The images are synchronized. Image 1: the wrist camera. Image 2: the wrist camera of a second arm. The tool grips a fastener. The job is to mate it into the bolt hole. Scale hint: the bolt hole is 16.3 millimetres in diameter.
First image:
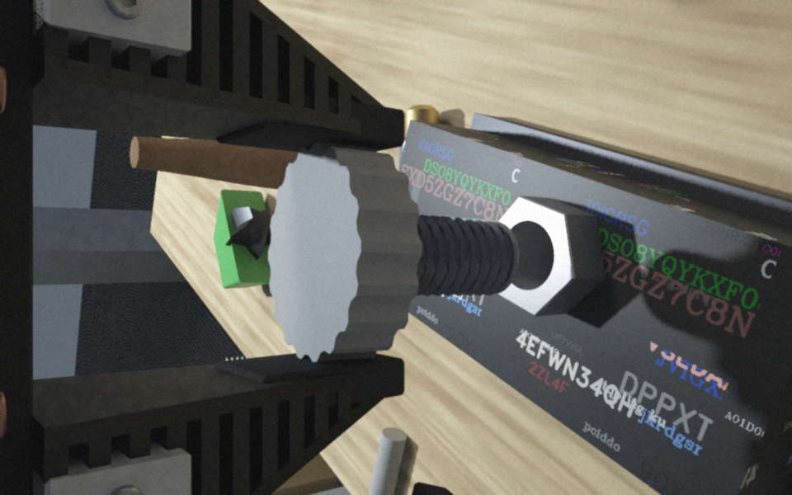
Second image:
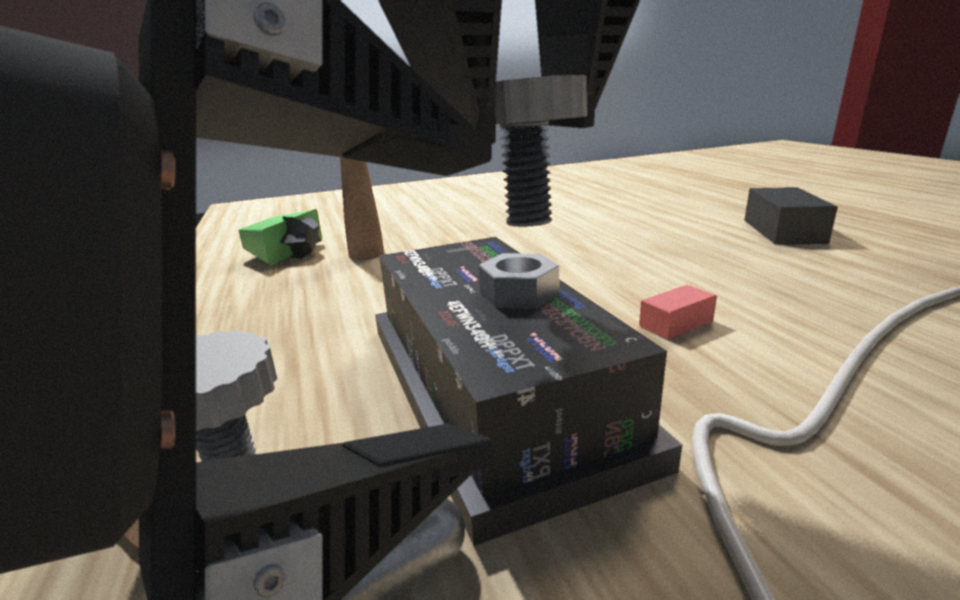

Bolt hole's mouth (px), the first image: (526, 255)
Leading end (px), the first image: (495, 257)
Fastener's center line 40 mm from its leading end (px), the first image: (322, 251)
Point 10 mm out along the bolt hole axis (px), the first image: (496, 255)
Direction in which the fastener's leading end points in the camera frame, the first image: [0.85, 0.03, 0.52]
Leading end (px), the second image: (529, 222)
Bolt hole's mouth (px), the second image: (518, 264)
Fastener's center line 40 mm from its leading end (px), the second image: (522, 92)
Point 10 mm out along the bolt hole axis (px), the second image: (518, 237)
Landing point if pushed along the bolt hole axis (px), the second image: (529, 268)
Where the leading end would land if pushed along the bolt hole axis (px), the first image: (546, 257)
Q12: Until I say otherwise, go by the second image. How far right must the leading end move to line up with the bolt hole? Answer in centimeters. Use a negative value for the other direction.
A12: -0.38
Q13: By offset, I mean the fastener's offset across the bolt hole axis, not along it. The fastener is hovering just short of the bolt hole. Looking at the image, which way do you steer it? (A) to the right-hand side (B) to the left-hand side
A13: B
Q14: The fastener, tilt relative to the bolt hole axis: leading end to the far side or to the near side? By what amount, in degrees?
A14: Near side, 5°
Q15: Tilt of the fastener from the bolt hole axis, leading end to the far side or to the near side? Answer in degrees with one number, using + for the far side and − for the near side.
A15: -5
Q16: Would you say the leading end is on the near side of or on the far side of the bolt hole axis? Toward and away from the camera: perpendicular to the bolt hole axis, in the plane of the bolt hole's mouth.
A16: Near side
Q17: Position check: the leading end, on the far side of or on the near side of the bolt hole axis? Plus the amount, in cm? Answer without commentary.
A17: Near side, 0.43 cm
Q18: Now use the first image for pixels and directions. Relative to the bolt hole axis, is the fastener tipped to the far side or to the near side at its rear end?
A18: Far side
